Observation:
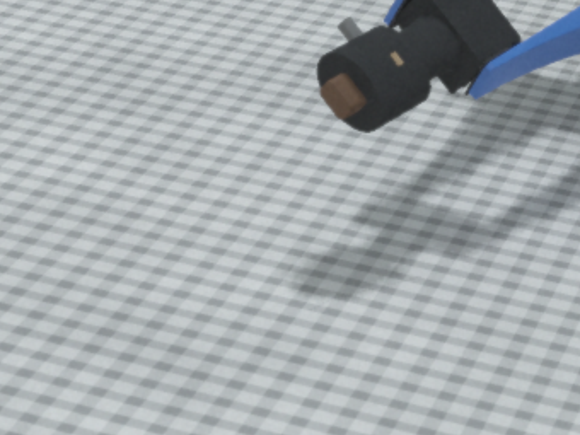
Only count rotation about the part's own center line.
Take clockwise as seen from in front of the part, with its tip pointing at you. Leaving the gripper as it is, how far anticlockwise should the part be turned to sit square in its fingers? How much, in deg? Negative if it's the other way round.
+14
